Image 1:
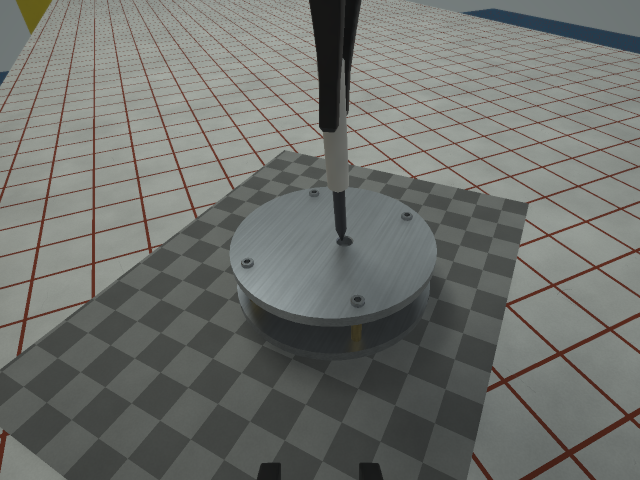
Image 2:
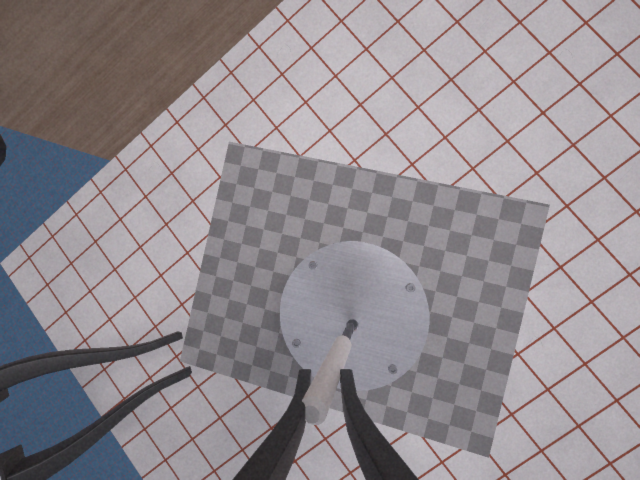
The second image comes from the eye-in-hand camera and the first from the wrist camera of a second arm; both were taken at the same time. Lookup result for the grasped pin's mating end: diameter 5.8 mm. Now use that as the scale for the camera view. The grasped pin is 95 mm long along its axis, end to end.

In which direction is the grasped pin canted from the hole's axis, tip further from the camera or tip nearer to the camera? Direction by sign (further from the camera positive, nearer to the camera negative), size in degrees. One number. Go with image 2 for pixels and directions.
0.9
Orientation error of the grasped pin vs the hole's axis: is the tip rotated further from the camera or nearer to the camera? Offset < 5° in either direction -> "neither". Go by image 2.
neither
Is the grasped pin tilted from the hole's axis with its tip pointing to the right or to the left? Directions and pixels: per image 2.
Right
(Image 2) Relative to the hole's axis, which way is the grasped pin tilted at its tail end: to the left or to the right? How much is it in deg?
Left, 8.4°
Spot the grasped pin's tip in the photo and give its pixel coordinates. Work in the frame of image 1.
(341, 240)
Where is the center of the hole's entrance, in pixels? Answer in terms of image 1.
(344, 241)
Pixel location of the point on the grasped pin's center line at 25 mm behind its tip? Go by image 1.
(339, 204)
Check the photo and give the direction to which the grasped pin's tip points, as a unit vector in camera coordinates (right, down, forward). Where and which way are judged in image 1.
[0.08, 0.69, 0.72]
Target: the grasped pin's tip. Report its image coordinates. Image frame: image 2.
(352, 323)
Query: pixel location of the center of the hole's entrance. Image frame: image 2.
(352, 325)
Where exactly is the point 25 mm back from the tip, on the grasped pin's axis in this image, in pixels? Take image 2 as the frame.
(346, 336)
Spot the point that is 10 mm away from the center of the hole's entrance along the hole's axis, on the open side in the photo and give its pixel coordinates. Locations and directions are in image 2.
(352, 330)
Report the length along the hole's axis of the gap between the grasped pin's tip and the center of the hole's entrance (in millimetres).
0 mm
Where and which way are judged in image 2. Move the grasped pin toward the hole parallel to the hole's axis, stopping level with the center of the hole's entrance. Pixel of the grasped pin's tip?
(352, 323)
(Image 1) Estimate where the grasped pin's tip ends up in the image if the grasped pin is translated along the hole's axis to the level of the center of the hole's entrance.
(341, 240)
